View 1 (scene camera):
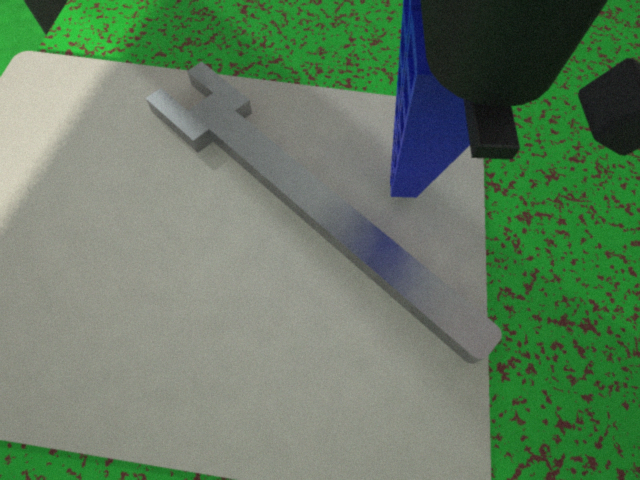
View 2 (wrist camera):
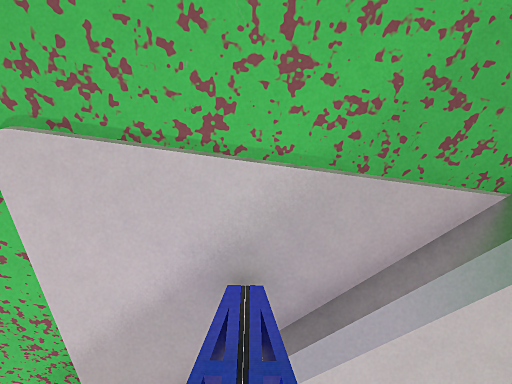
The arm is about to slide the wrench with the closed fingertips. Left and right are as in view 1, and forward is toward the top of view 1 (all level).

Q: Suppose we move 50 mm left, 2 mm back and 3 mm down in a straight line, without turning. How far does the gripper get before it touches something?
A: About 29 mm
